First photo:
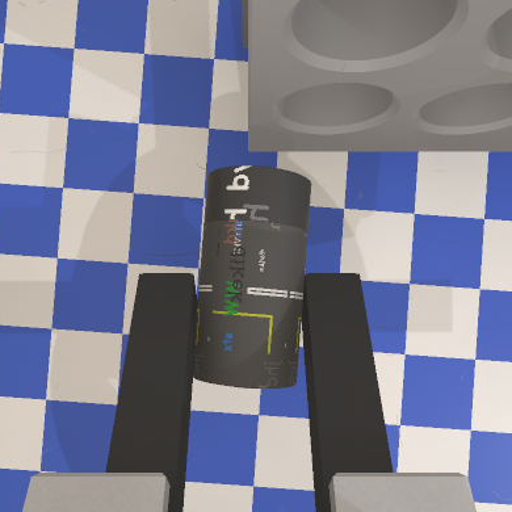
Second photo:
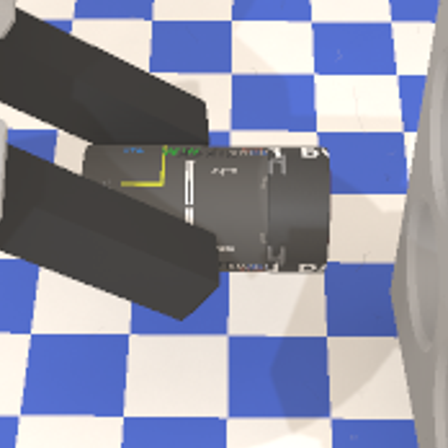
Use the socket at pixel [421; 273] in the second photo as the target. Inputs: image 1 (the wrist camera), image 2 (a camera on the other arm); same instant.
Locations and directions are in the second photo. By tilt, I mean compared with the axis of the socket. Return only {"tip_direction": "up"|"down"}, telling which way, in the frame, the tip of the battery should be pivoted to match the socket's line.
{"tip_direction": "up"}
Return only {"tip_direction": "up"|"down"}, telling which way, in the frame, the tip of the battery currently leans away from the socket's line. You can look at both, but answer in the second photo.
{"tip_direction": "down"}
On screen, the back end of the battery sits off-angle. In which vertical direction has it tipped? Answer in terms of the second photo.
Up
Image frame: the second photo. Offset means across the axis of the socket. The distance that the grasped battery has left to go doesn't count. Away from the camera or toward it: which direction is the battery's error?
Away from the camera.
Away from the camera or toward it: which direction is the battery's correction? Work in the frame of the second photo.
Toward the camera.
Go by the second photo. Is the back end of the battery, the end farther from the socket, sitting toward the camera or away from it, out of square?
Away from it
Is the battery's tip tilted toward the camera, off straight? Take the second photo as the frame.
Yes.
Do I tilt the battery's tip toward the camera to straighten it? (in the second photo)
No.
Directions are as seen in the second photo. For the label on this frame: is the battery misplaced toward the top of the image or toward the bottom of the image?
Top
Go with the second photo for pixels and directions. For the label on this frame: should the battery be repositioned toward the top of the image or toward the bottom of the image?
Bottom
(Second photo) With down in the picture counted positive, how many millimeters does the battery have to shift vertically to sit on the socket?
13.5 mm
